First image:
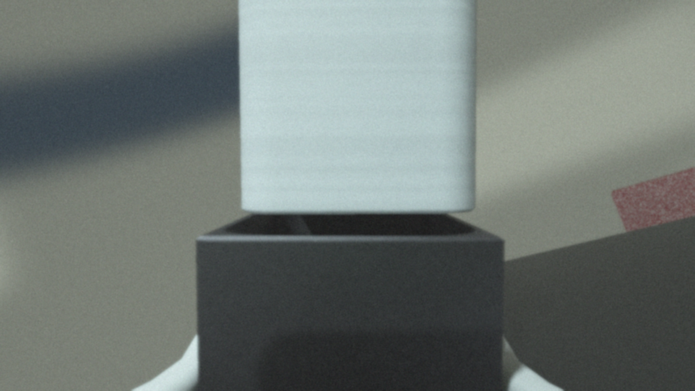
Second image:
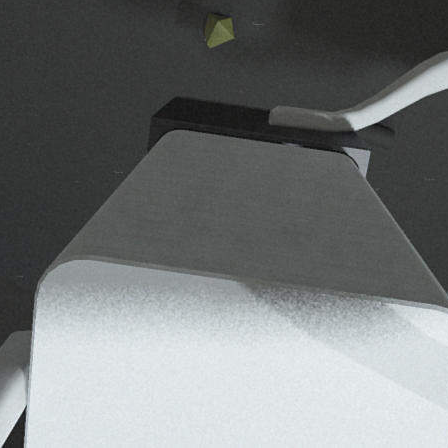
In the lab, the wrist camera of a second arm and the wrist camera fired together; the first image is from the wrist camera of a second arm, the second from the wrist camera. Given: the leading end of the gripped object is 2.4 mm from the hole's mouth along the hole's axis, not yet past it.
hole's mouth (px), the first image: (349, 214)
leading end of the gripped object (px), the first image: (356, 202)
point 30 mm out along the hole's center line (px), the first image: (350, 53)
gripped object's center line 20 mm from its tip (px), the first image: (355, 94)
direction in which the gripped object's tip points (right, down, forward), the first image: [0.00, 1.00, 0.04]
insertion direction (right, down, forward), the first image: [0.00, 1.00, 0.05]
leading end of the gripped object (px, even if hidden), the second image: (250, 206)
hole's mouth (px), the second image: (250, 207)
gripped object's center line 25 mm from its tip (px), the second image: (249, 239)
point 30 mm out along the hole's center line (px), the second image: (250, 248)
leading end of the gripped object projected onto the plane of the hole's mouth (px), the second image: (250, 203)
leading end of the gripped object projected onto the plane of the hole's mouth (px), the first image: (356, 214)
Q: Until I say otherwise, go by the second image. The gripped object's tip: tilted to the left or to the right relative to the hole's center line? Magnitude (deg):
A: 1 degree right
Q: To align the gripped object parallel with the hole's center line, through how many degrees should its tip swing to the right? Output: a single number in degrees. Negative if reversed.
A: -1
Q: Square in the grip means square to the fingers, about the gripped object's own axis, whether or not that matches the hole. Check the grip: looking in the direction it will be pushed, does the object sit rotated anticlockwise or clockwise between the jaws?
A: It sits rotated clockwise between the jaws.
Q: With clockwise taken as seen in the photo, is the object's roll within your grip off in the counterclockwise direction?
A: No
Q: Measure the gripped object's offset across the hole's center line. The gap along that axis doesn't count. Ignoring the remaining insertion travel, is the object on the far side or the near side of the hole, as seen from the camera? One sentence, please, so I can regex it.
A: It is on the near side.
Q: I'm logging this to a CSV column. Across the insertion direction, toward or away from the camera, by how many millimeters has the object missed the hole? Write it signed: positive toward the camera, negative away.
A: 1.2
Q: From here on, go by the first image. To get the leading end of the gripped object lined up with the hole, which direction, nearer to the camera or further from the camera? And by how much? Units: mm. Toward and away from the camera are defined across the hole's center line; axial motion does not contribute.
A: 0.1 mm nearer
